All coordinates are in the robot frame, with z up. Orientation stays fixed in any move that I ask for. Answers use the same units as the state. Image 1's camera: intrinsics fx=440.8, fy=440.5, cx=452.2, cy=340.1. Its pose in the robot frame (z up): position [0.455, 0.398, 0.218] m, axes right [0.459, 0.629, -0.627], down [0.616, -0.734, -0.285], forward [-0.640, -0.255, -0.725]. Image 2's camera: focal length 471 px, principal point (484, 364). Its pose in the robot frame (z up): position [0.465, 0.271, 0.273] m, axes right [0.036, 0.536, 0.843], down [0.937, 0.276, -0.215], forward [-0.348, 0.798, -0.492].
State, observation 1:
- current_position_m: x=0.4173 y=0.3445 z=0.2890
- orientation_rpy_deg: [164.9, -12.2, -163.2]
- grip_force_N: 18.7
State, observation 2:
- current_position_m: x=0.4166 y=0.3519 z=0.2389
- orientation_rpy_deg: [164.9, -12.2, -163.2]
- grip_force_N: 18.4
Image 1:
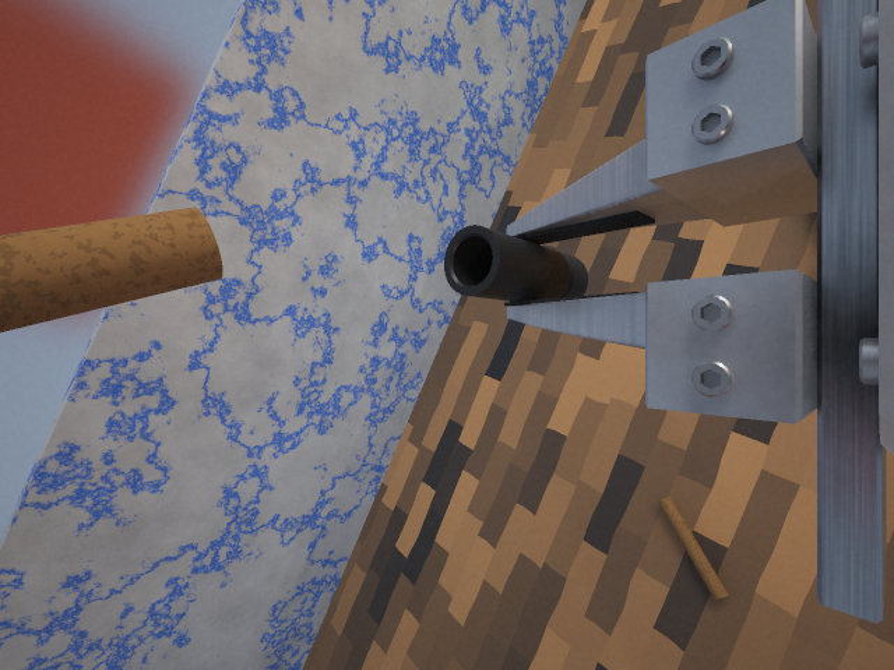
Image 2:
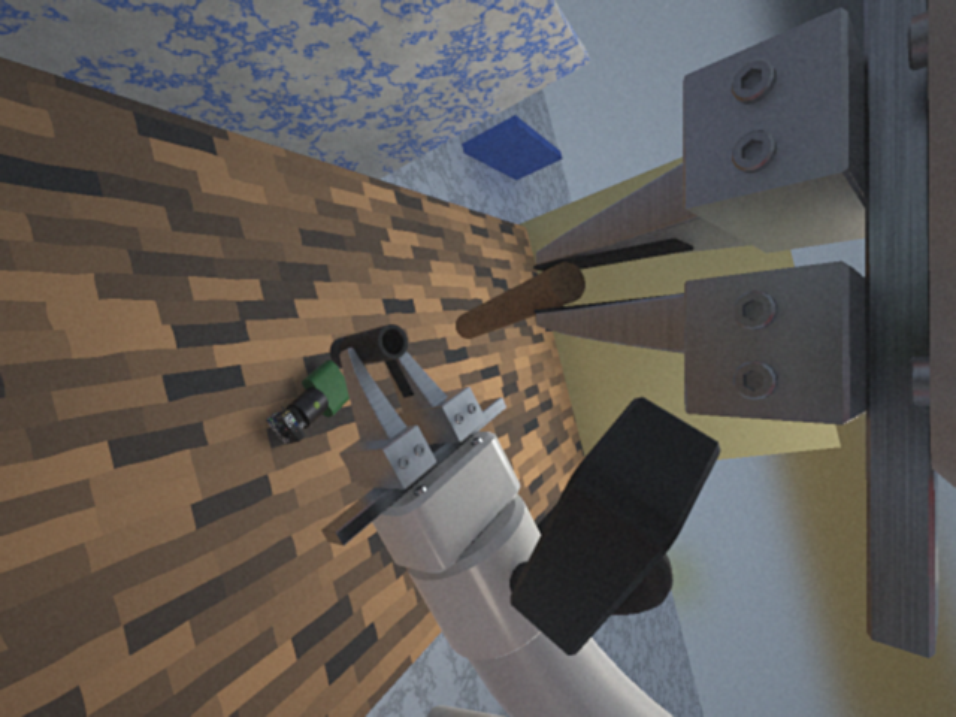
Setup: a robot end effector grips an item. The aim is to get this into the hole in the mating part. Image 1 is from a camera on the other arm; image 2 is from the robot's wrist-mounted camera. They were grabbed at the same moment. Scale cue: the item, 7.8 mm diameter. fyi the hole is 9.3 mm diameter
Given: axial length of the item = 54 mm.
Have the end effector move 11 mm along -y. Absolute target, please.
x=0.4166 y=0.3409 z=0.2389

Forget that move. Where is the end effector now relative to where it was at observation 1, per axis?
x=-0.0007 y=0.0074 z=-0.0501
